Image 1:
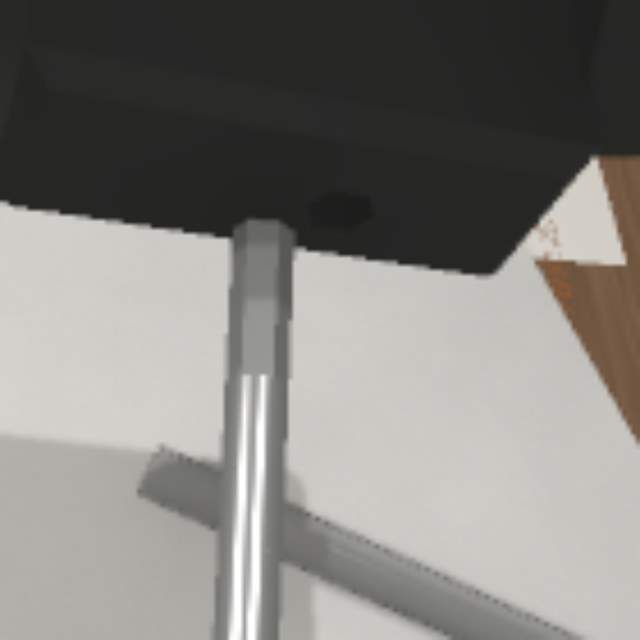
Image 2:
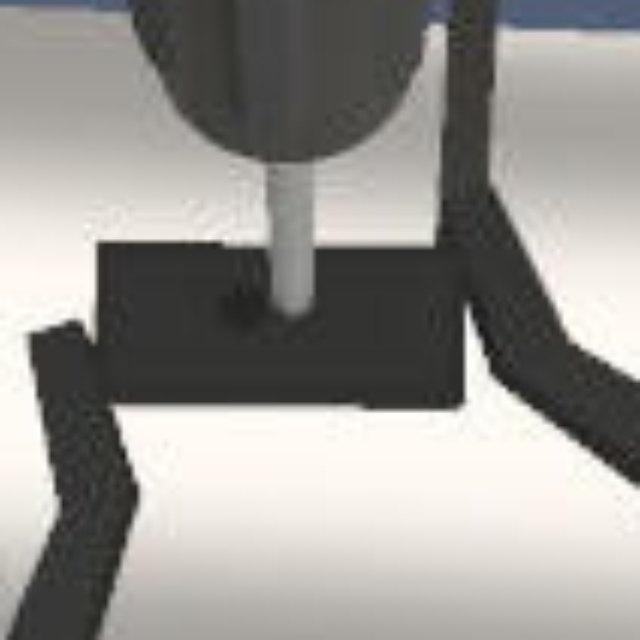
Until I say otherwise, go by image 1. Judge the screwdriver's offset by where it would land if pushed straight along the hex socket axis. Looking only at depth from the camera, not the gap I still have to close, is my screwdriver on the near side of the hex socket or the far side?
It's on the near side.
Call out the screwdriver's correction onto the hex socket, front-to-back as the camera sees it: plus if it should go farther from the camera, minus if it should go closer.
+1.1 mm
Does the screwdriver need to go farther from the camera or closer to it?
Farther from the camera, by 1.1 mm.
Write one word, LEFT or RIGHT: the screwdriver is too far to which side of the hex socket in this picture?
LEFT
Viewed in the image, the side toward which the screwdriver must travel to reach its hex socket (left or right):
Right
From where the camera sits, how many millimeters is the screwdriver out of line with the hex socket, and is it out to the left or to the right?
4.7 mm, to the left
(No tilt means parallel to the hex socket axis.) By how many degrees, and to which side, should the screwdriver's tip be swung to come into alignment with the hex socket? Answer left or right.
4.4 degrees, left
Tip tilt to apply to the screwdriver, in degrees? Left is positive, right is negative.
+4.4°
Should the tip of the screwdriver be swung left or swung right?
It should be swung left.
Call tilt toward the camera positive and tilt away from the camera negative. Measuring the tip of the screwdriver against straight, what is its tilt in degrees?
+10.4°
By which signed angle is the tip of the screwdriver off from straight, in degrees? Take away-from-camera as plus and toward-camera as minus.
-10.4°
